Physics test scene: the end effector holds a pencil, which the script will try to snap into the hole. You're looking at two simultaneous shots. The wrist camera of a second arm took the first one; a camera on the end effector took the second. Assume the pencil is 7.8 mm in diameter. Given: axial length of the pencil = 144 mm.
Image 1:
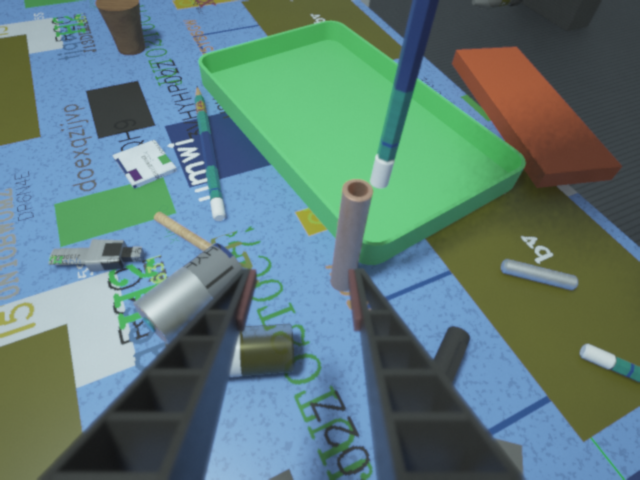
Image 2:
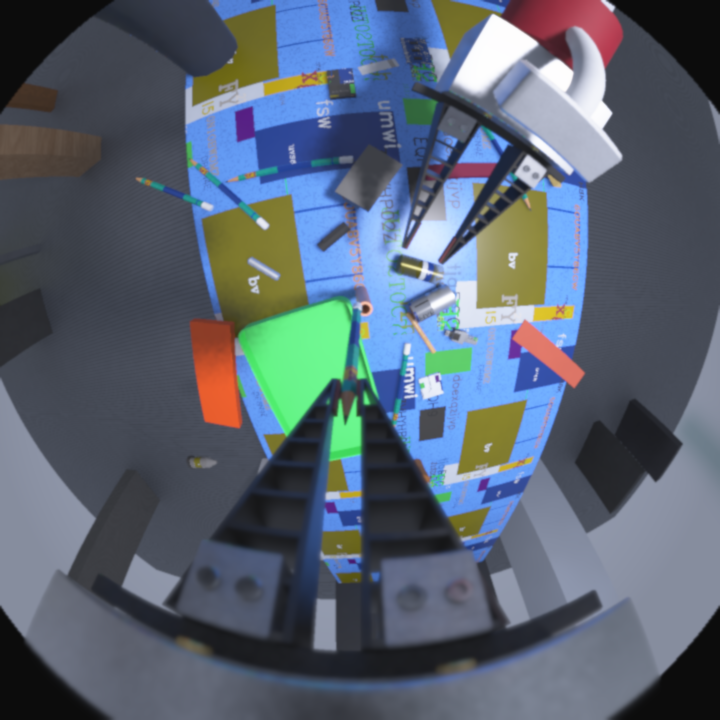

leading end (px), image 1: [378, 184]
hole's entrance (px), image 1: [357, 189]
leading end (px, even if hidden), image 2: [357, 306]
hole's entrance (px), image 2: [365, 309]
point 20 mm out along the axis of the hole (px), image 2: [366, 315]
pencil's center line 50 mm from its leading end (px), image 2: [354, 328]
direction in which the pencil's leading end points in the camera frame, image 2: [0.02, -0.49, 0.87]
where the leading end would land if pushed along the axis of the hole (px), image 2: [357, 304]
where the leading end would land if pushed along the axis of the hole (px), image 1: [376, 192]

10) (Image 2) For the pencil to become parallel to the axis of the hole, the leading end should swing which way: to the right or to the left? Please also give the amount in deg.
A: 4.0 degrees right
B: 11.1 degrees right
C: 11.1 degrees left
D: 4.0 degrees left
D

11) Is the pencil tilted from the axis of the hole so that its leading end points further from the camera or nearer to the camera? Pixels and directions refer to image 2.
nearer

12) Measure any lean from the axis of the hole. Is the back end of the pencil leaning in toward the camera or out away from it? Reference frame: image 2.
away

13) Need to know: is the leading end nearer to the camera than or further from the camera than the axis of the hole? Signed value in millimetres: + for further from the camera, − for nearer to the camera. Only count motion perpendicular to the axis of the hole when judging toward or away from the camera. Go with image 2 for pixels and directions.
-5.3

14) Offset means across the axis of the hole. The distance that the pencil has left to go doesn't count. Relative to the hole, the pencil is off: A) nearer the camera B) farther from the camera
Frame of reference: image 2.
A
